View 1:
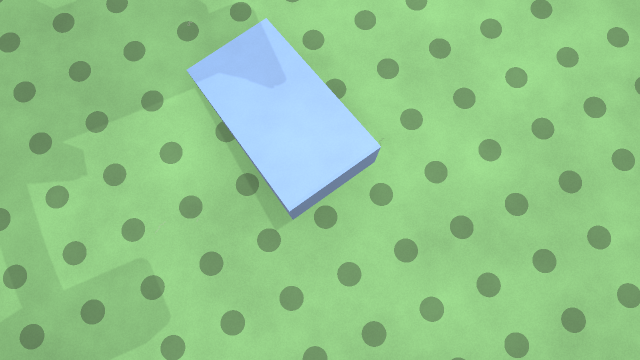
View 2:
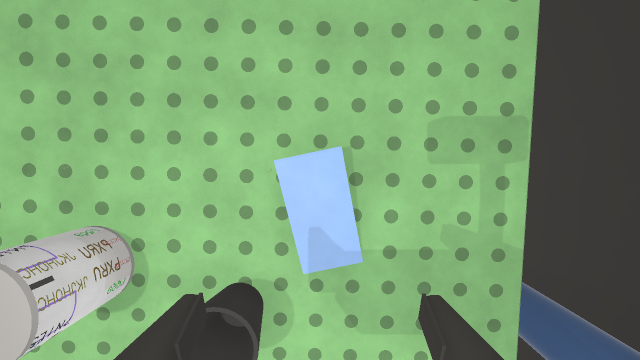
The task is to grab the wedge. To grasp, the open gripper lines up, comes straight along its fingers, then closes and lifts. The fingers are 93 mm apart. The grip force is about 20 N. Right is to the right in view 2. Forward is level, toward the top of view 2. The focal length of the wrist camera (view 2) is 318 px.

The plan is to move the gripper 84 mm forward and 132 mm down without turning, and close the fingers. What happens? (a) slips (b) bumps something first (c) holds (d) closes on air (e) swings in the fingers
d
